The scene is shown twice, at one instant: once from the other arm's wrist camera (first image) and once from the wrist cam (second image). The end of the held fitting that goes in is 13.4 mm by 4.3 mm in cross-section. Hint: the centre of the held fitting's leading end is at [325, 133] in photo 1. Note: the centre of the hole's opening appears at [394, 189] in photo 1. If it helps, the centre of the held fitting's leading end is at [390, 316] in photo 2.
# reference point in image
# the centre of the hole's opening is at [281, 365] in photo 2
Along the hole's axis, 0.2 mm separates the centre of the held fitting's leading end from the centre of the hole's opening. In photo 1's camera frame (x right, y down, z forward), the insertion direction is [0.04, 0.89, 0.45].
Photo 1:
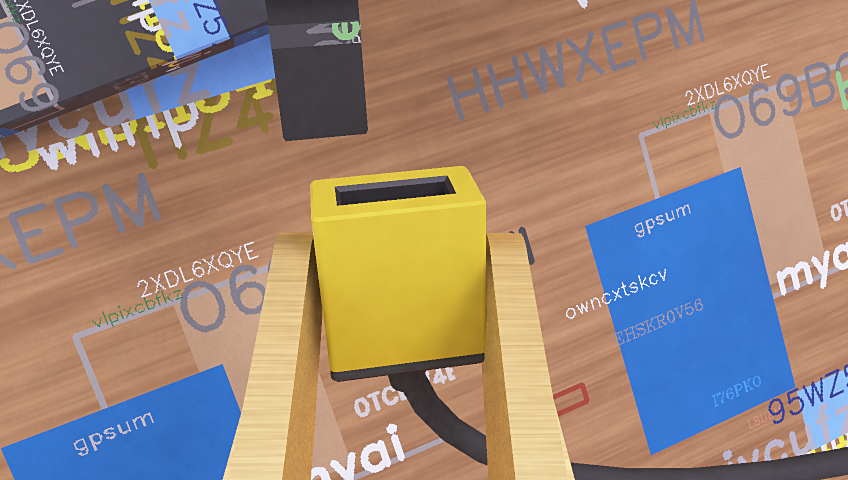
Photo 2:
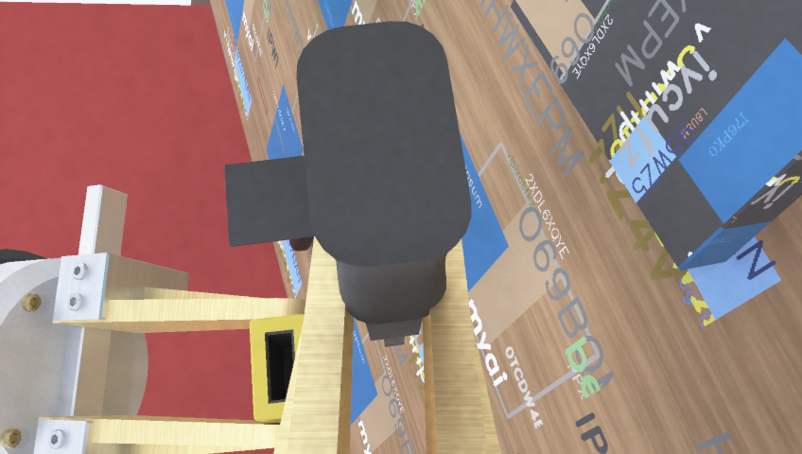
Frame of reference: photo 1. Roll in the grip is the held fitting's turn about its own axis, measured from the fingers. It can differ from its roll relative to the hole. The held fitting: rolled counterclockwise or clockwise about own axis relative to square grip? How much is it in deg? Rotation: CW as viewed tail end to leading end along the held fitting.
7 degrees counterclockwise
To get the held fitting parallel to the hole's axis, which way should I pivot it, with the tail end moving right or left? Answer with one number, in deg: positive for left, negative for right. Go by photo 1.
0
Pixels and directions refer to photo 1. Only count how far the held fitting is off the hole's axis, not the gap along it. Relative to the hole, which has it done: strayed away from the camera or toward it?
away
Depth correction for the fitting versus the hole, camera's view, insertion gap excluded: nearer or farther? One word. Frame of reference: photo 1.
nearer
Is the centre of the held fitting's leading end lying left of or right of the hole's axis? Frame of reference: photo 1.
Left
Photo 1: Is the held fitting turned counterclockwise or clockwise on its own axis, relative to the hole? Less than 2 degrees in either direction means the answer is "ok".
ok
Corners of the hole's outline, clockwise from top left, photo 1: [339, 187], [444, 177], [451, 192], [341, 203]
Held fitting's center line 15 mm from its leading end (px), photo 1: [315, 39]
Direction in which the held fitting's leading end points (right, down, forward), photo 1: [0.04, 0.89, 0.46]
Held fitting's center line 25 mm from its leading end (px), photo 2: [389, 295]
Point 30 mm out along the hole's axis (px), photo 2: [255, 348]
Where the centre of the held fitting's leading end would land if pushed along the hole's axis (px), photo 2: [390, 316]
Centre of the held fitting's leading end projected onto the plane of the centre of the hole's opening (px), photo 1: [325, 134]
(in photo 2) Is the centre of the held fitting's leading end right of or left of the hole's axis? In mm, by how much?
24.0 mm right
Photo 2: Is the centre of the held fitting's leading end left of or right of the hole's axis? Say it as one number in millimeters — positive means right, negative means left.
+24.0
